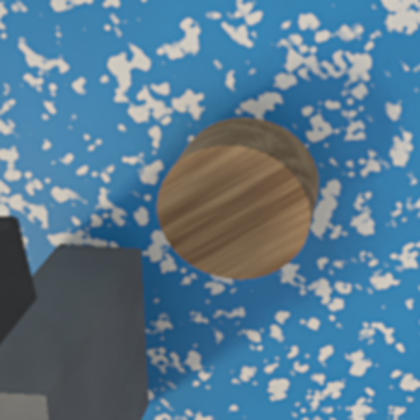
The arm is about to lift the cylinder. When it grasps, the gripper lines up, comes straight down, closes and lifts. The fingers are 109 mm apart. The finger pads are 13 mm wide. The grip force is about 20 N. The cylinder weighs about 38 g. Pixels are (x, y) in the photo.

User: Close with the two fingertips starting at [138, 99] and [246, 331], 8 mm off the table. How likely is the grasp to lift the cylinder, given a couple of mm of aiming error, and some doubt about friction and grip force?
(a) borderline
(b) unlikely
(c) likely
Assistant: b
